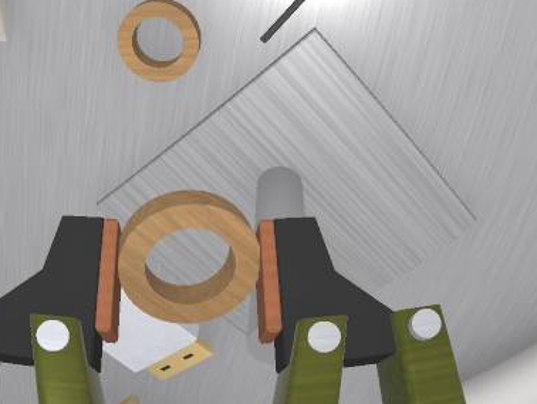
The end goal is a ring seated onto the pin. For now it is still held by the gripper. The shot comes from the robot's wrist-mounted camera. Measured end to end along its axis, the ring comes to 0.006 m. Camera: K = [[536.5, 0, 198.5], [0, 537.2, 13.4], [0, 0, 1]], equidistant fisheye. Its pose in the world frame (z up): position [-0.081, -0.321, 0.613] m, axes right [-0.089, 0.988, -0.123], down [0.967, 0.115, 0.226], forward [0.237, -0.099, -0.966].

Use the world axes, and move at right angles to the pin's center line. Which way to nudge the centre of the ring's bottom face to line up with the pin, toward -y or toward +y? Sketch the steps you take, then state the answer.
Move to the right ≈ 17.9 mm, along [-0.06, 1.00, 0.00]
Move away from the viewer ≈ 26.5 mm, along [1.00, 0.06, 0.00]
y: 17.9 × 1.0 + 26.5 × 0.06 = 19.5 mm
Answer: +y
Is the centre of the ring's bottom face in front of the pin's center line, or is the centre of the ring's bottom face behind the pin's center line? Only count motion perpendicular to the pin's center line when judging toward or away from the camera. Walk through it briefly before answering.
Leading end at [186, 250], pin at [280, 344]
Gap along the axis ≈ 4.8 mm
Pushed straight on, it lands at [190, 232]
Its miss has a component of 104.2 px toward the viewer
Scale that way ≈ 3.94 px/mm
Offset = 104.2 / 3.94 = 26.4 mm
Answer: In front
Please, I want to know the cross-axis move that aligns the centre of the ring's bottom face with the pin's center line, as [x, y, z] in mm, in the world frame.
[25.3, 19.4, 0.0]
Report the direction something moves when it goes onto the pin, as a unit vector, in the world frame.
[0.00, 0.00, -1.00]
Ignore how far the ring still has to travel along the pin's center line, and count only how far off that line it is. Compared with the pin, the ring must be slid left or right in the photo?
Right
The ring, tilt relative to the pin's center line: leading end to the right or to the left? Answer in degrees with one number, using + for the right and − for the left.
-14
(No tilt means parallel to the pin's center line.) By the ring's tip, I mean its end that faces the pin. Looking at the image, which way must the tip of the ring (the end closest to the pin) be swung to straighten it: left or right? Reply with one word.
right
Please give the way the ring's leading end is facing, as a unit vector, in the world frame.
[0.18, -0.24, -0.96]
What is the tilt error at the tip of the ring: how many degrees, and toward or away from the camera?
10° away from the camera
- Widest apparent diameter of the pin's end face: 68 px
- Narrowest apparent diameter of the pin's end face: 43 px
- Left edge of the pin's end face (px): [246, 342]
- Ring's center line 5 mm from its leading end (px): [190, 265]
